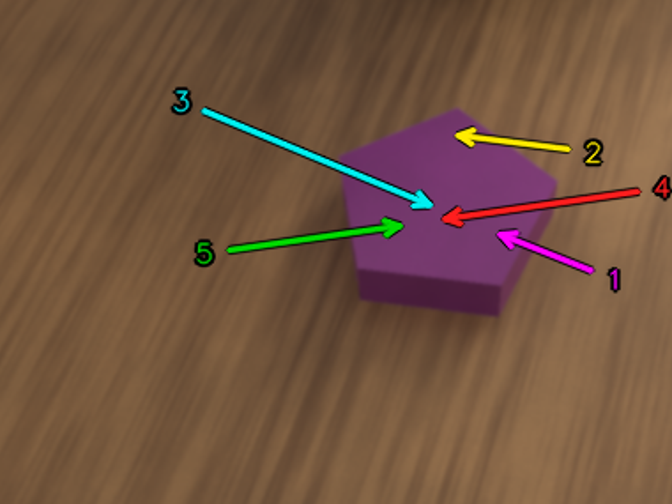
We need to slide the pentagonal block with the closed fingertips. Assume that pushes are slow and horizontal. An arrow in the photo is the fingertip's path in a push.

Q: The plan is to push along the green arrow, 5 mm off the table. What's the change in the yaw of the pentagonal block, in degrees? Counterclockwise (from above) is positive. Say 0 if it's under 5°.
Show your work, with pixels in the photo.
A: The push goes from [229, 250] to [399, 225].
In the photo, it goes mostly right.
The center of mass is at [442, 213]. Projected to the push's height, it's at [442, 219].
The push's line passes through the center of mass.
Pushing right, through the center of mass, slides it with almost no turn.
Answer: 0
